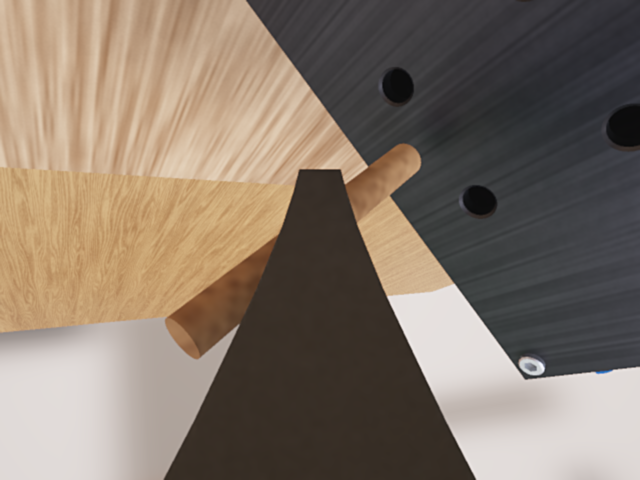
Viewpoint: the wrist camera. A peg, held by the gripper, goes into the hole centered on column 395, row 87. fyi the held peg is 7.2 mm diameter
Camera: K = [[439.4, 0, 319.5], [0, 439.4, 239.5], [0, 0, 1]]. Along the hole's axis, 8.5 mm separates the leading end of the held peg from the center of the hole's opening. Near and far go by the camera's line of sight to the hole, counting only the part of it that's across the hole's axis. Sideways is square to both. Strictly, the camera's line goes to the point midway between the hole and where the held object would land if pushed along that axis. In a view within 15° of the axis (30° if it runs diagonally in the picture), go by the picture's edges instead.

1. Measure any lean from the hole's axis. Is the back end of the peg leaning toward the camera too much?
No

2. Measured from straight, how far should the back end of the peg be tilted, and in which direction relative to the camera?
5°, toward the camera

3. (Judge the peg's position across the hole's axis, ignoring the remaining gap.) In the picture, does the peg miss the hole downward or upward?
It misses downward in the picture.

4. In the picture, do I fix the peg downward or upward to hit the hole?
Fix it upward in the picture.

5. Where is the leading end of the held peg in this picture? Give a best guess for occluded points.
[405, 159]

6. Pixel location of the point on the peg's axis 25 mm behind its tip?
[337, 213]

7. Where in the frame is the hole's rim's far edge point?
[384, 97]

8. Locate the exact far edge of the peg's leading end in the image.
[395, 166]

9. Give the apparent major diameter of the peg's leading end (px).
33 px

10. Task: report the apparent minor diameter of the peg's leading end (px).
26 px

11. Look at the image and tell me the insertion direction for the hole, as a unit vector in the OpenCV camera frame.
[0.56, -0.51, 0.66]

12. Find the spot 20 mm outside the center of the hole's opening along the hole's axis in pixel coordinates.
[349, 116]

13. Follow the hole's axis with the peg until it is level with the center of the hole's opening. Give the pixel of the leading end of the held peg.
[421, 144]

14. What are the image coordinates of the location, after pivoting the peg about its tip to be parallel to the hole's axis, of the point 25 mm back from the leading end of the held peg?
[346, 212]
